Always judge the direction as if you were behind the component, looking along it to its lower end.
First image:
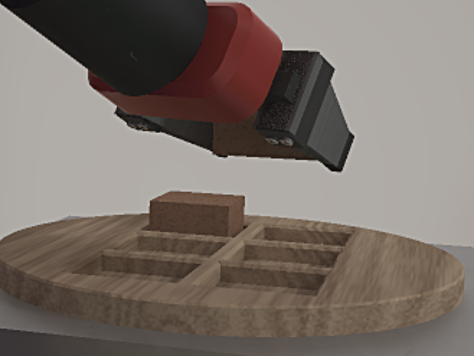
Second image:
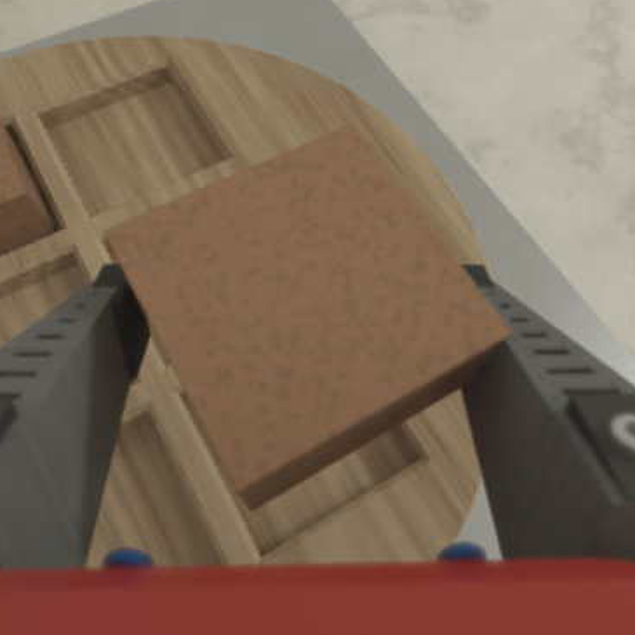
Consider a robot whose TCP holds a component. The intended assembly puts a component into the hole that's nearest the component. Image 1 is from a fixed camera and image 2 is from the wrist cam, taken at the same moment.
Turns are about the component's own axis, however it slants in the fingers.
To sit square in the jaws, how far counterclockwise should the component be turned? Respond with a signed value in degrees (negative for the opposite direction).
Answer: -29
